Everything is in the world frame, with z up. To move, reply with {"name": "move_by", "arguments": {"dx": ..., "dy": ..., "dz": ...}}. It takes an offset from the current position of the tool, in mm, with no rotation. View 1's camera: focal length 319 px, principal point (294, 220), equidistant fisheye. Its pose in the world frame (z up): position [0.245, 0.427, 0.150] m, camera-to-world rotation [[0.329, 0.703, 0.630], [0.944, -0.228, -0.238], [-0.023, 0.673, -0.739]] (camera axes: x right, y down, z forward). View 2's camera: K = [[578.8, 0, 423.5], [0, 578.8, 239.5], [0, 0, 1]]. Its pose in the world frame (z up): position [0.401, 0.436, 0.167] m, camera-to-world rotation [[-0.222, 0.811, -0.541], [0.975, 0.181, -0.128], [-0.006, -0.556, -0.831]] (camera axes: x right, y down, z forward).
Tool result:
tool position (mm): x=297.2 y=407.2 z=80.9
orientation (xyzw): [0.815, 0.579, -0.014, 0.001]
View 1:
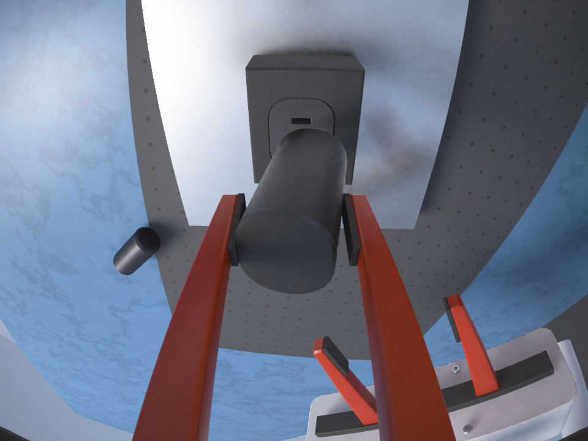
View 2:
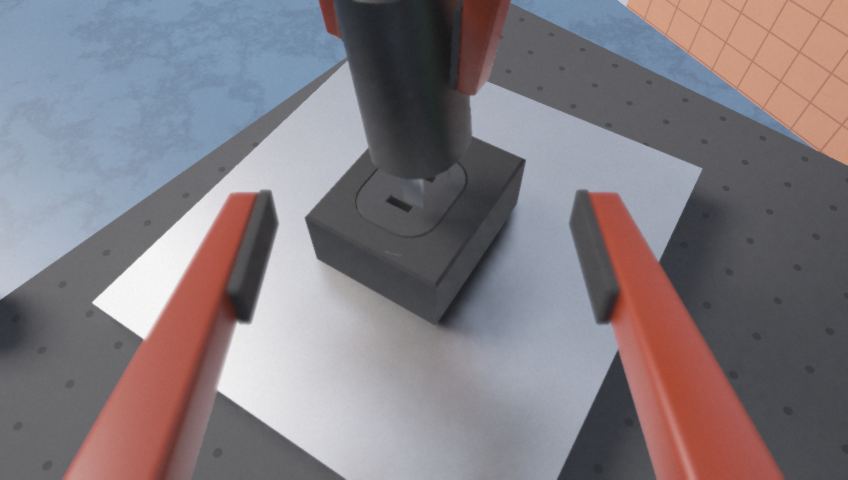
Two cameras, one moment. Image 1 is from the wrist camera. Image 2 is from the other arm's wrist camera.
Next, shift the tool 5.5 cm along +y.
{"name": "move_by", "arguments": {"dx": 0.0, "dy": 55.0, "dz": 0.0}}
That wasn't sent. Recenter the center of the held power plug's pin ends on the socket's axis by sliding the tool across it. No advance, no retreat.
{"name": "move_by", "arguments": {"dx": -3.0, "dy": -5.4, "dz": 0.0}}
